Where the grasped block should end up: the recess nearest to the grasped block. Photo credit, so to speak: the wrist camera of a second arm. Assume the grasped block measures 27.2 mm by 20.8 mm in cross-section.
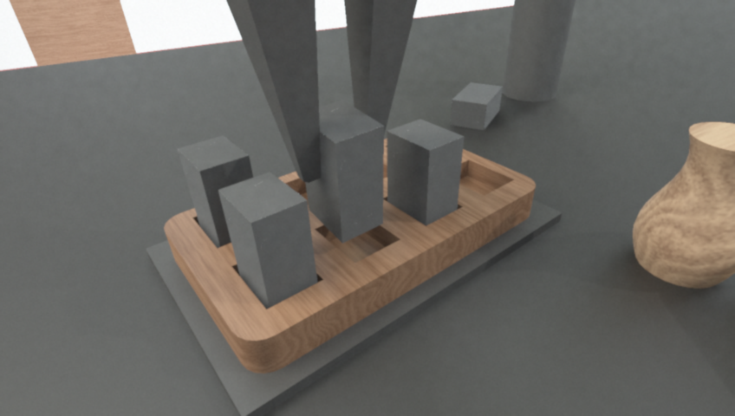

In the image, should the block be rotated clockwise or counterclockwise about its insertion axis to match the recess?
counterclockwise
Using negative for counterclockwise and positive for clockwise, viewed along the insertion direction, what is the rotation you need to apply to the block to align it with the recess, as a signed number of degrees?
-2°
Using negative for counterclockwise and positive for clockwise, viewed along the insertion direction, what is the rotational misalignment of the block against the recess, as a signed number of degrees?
+2°
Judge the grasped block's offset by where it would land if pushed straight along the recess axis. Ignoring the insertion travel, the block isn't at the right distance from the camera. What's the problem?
It's too far from the camera.
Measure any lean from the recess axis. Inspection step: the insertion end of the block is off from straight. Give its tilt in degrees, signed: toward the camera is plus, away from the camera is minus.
-6°
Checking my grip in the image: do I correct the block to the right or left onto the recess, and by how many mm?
Right, 4.5 mm
